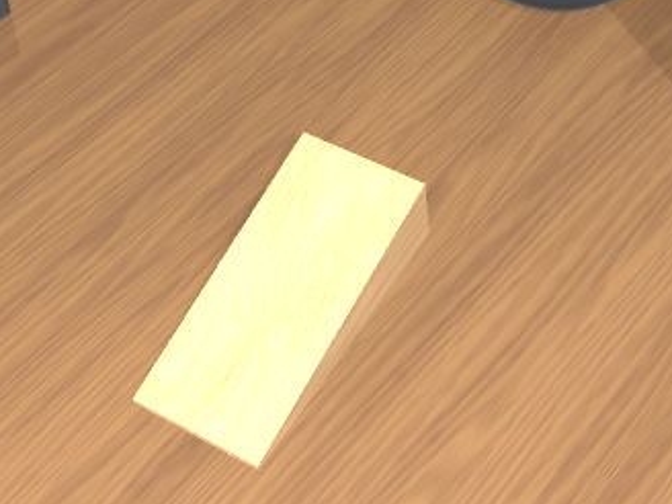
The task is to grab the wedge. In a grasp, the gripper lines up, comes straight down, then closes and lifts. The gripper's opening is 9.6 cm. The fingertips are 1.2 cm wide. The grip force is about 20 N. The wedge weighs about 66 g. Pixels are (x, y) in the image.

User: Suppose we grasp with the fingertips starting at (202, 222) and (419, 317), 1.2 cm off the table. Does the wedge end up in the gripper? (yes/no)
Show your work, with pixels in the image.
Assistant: Way in: clear.
The fingers overlap it by 1.1 cm from their tips.
Width at the pads: 5.4 cm
Once gripped, the pads press on it head-on.
Weight: about 66 g
Center of mass: (308, 268), 0.1 cm horizontally from the middle of where it's gripped
The pads can hold that.
Answer: yes
